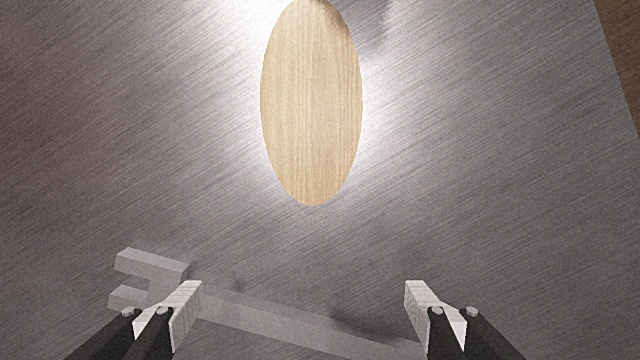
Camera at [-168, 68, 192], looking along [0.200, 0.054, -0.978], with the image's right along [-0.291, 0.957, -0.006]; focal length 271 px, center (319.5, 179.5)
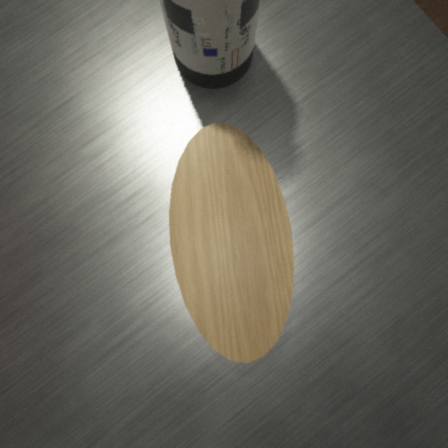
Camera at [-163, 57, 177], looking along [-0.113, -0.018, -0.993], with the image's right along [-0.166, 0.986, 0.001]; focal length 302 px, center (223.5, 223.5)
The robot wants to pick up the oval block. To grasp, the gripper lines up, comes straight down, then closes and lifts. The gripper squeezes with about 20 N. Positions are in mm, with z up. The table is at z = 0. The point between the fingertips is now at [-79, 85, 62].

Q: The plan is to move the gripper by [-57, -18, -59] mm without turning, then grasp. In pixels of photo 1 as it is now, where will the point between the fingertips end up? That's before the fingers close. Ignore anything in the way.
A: [307, 166]

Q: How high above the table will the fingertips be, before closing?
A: 2 mm

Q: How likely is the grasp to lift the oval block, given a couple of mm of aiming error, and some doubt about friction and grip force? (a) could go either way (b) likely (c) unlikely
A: b
